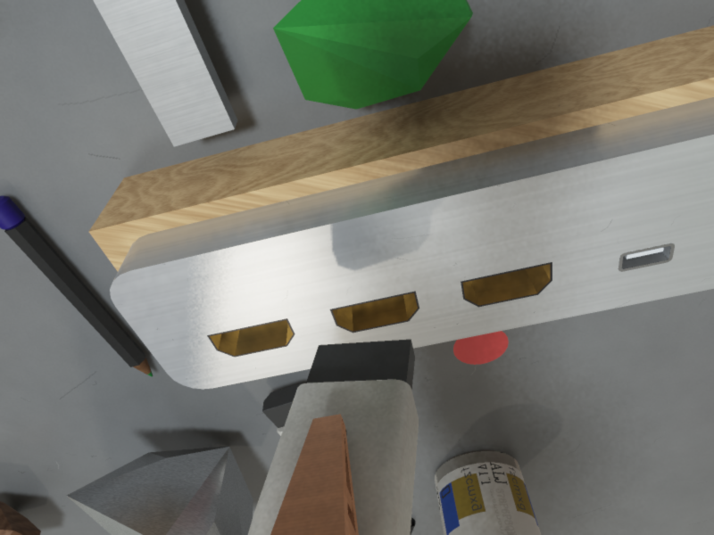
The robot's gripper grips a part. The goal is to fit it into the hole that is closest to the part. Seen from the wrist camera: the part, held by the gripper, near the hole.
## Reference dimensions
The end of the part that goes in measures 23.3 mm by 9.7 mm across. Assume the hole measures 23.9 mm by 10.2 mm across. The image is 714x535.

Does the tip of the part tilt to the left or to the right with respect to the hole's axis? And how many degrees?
right, 11°
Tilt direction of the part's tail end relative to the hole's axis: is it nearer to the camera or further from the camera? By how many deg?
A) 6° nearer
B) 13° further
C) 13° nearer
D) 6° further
A
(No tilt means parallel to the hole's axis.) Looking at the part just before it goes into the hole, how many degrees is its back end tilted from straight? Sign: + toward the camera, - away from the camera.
+6°
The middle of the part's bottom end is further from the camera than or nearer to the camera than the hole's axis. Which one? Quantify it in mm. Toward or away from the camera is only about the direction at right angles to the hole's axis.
nearer, 6.4 mm
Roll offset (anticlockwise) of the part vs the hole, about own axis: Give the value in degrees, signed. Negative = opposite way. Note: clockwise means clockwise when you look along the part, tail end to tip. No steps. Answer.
-1
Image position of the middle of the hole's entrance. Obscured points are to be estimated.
(376, 314)
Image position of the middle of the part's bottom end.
(368, 356)
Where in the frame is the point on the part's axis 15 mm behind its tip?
(358, 402)
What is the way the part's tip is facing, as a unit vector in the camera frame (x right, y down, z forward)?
[0.16, -0.55, 0.82]
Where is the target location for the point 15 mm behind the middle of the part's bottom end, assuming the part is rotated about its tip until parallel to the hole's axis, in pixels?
(372, 407)
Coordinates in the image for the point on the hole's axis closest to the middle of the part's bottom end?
(382, 371)
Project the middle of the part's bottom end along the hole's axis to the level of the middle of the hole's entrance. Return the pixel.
(363, 298)
